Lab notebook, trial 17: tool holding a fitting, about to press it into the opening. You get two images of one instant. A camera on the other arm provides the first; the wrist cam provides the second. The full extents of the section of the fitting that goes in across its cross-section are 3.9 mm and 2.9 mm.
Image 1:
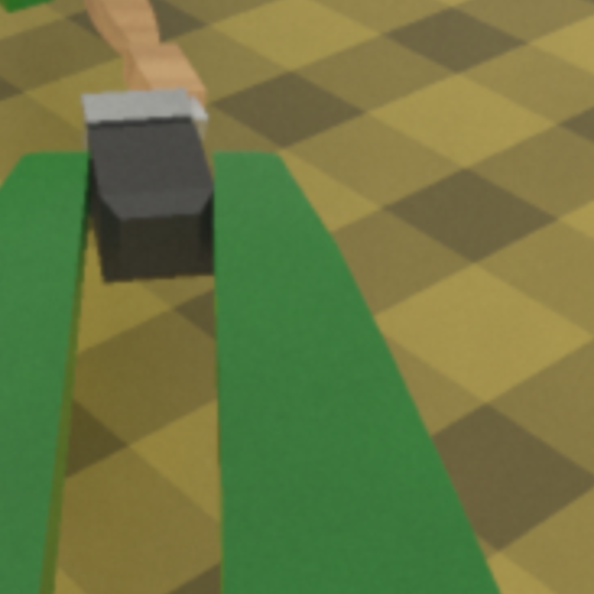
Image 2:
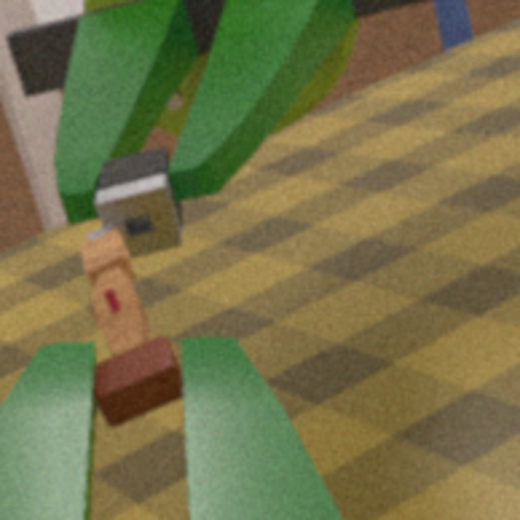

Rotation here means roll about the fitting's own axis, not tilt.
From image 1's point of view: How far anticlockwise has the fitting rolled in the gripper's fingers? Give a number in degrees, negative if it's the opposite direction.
-21

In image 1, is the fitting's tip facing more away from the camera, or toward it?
Toward

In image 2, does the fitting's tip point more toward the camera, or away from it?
Away
